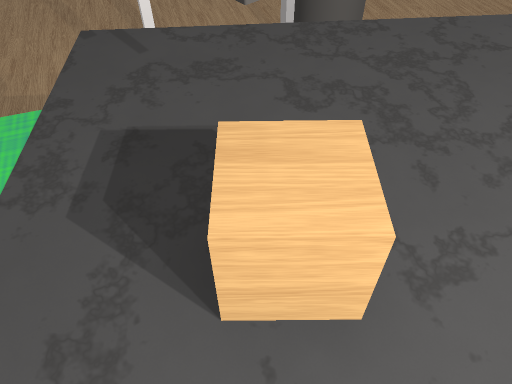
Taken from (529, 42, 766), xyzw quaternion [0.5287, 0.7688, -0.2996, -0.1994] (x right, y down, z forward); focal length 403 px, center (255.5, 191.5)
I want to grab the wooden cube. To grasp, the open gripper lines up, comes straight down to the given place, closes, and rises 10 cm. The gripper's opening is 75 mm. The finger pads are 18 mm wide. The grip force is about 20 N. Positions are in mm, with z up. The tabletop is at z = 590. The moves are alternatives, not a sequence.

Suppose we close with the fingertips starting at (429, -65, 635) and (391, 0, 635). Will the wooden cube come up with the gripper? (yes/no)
no

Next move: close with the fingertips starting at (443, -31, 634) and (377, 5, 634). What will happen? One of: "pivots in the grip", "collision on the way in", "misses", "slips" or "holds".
slips
